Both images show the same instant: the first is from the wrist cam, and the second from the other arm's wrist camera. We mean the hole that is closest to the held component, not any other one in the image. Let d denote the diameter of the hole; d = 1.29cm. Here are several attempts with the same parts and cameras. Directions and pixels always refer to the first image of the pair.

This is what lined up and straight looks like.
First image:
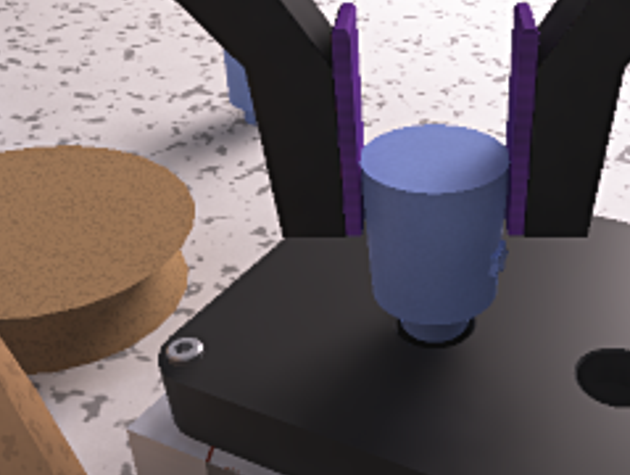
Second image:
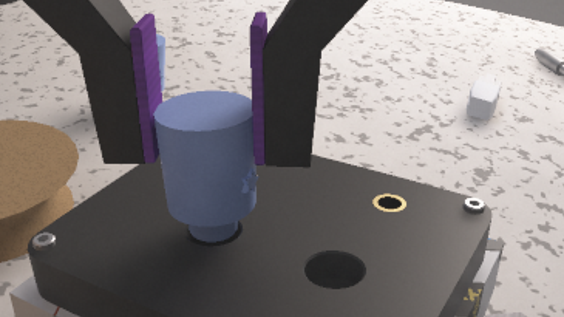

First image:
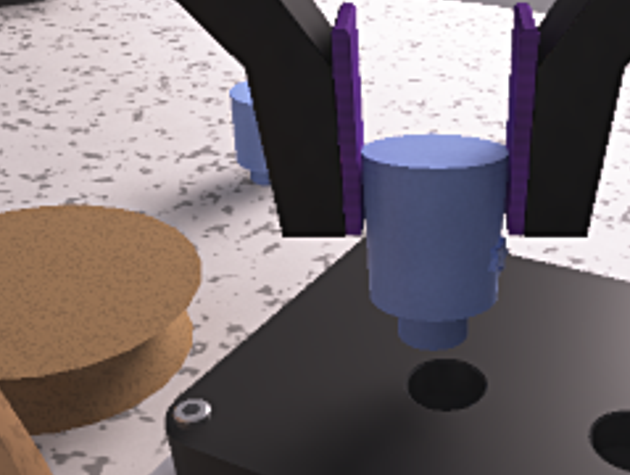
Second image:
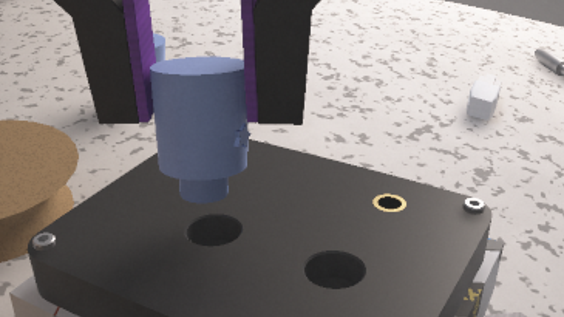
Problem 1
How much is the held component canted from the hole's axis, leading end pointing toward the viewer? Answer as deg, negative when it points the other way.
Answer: +9
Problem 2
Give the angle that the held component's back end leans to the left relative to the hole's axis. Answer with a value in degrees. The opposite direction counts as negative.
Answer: 0
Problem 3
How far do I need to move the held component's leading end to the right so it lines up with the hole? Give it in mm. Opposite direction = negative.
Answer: +2.1
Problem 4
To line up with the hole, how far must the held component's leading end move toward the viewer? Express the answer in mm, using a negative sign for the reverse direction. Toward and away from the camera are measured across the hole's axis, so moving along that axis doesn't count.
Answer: +2.5

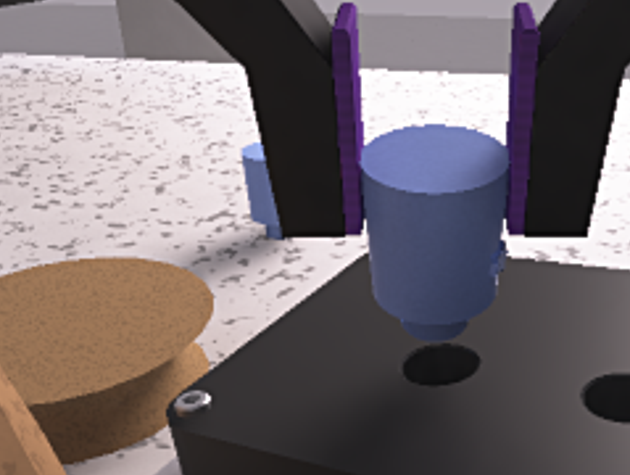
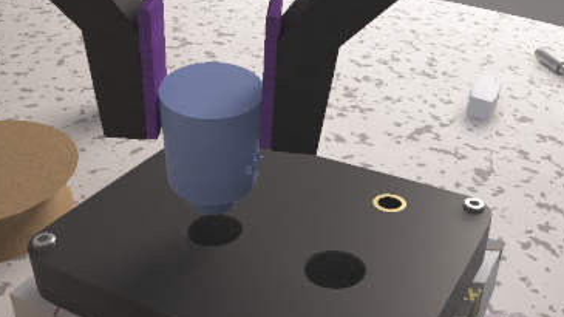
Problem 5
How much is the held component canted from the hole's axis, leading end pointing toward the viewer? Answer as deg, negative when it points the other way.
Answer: -11
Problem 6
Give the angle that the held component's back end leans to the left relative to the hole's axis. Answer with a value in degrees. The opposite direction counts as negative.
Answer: -4
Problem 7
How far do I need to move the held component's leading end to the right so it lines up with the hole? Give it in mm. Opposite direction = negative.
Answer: +0.1
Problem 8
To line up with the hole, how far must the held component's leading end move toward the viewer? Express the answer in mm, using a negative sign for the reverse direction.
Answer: +2.8

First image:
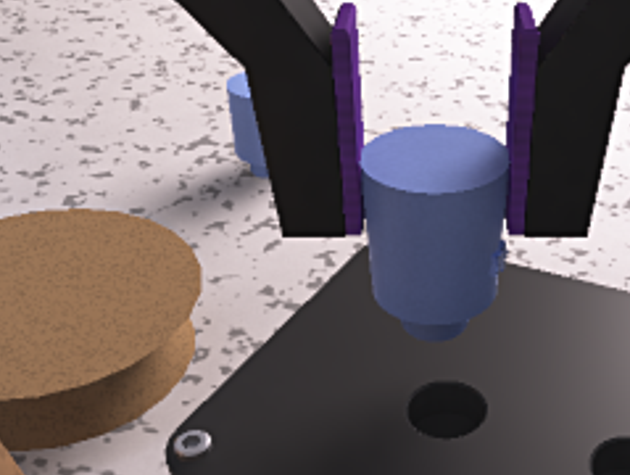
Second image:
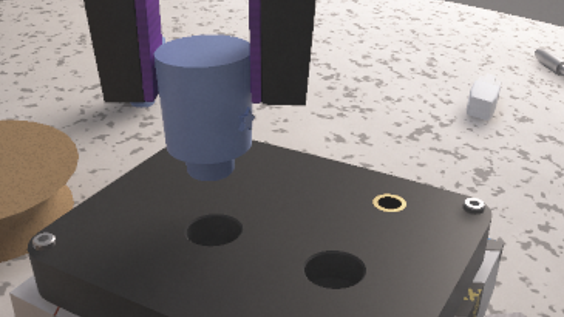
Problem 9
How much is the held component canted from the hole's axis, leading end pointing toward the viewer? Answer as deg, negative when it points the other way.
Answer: -1
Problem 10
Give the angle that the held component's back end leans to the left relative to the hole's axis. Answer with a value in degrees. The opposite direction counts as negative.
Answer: -1
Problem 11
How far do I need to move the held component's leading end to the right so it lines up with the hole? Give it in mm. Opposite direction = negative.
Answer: +1.7
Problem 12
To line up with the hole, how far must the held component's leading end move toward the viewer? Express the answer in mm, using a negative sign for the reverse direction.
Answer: +10.2
